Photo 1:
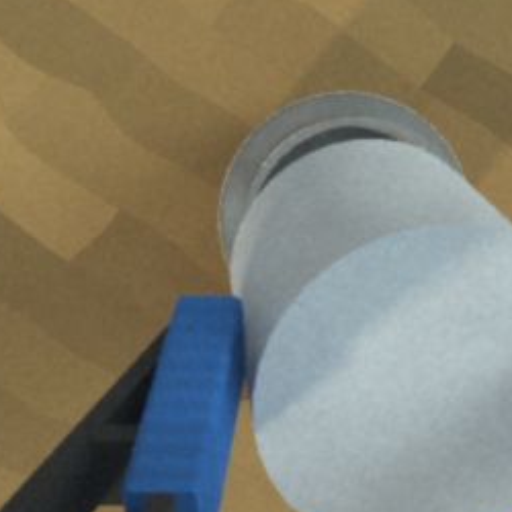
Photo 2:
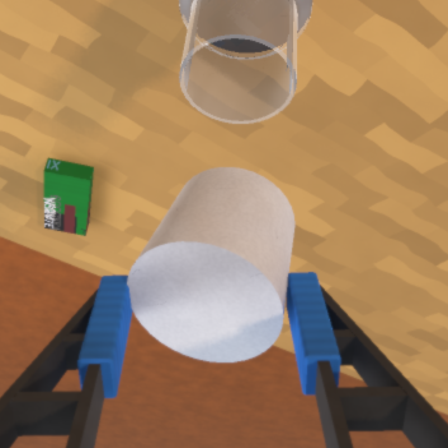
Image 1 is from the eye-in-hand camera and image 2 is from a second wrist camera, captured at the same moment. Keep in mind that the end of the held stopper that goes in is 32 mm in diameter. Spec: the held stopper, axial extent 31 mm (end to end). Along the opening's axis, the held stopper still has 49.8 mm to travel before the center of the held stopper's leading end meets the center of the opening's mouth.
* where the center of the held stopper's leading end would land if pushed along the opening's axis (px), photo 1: (341, 232)

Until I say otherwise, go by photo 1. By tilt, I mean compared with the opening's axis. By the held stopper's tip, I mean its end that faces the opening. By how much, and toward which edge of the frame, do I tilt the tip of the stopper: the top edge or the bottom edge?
18° toward the bottom edge

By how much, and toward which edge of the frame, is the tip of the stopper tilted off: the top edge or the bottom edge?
18° toward the top edge
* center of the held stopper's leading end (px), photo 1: (361, 263)

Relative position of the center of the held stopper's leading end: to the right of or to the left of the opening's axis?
left
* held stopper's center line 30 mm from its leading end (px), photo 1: (429, 387)
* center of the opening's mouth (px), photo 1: (358, 232)
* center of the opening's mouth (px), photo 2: (237, 82)
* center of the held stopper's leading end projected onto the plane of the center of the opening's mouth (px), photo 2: (246, 83)
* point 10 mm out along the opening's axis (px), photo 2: (235, 106)

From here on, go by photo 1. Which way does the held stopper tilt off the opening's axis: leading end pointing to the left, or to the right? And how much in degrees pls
left, 9 degrees

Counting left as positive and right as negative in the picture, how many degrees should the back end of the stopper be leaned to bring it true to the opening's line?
9°
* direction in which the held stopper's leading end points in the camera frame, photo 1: [-0.25, -0.28, 0.93]
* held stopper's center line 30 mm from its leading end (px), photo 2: (204, 302)
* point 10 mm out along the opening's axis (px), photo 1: (362, 237)
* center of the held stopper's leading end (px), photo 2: (234, 218)
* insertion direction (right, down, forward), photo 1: [-0.10, 0.03, 0.99]

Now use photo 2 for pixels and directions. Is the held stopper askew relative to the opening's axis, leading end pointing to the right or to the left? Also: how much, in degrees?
right, 10 degrees

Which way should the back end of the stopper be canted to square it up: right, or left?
It should be canted right.
